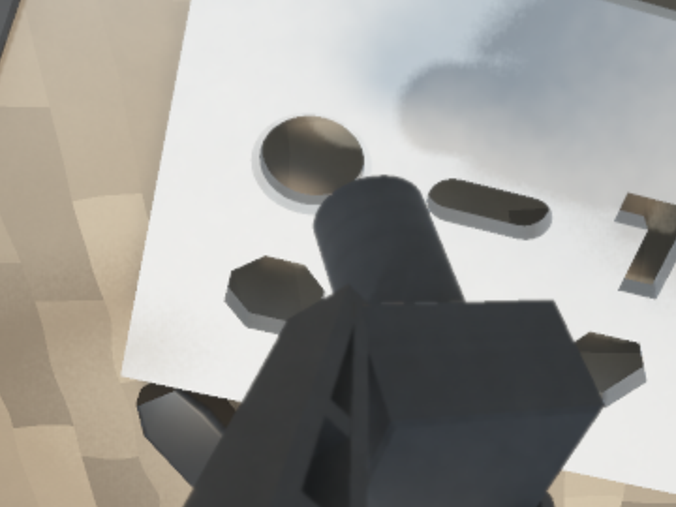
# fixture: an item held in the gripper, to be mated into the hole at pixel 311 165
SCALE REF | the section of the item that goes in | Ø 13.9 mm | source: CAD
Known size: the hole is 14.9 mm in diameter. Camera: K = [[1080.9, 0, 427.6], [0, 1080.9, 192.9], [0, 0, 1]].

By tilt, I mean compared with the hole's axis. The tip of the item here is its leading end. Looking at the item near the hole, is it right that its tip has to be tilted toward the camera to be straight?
No
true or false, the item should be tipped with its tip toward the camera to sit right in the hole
false
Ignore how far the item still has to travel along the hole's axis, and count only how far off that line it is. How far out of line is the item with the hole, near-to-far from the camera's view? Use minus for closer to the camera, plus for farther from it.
-7.7 mm
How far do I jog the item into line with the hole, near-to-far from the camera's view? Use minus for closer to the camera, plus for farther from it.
+7.7 mm
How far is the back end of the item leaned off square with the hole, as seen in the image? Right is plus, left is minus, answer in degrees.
19°
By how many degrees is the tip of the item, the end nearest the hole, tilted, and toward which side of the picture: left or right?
19° to the left
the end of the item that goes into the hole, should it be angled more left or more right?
right
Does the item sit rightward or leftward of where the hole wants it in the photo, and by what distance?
Rightward, 8.3 mm
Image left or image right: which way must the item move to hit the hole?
Image left
